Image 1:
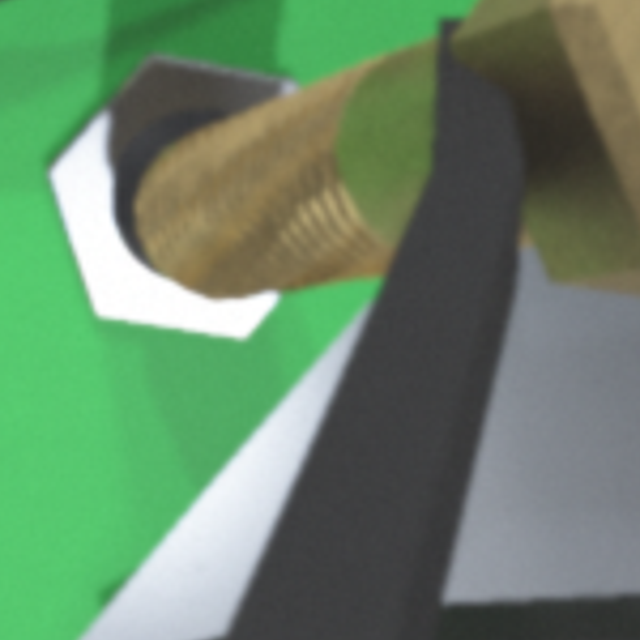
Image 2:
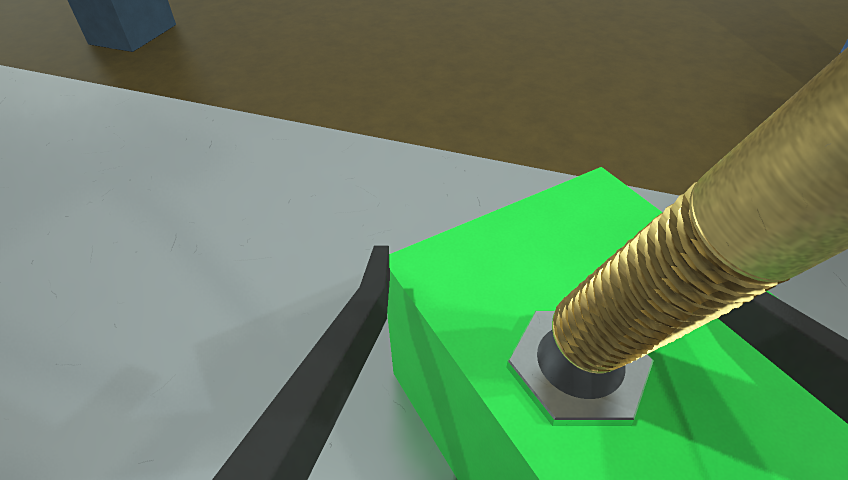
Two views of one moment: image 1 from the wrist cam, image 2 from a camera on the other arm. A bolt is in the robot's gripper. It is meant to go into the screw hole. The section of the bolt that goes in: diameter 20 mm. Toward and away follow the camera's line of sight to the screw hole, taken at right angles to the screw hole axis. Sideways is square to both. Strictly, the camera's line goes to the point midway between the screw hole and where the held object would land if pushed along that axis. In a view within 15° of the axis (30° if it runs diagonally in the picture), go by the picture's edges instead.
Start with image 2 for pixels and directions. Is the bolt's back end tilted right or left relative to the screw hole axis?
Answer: Right

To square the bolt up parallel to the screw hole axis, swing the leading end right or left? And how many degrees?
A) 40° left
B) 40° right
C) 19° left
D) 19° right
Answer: D

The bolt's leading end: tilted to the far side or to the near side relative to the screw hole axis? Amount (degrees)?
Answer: 10° to the far side

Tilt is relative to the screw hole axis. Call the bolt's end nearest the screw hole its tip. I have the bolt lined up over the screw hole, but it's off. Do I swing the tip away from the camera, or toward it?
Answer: Toward the camera.
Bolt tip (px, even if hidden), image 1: [217, 217]
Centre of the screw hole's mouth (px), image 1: [198, 198]
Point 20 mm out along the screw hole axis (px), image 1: [231, 233]
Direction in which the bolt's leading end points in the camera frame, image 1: [-0.41, 0.21, 0.89]
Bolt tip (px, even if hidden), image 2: [589, 333]
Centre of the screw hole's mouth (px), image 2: [580, 359]
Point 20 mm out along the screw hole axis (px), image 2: [597, 309]
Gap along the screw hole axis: 11.2 mm
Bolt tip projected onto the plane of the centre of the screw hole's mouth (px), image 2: [580, 359]
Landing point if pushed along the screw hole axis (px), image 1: [199, 198]

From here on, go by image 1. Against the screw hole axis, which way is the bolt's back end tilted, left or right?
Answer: Right

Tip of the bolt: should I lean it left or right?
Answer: Right.
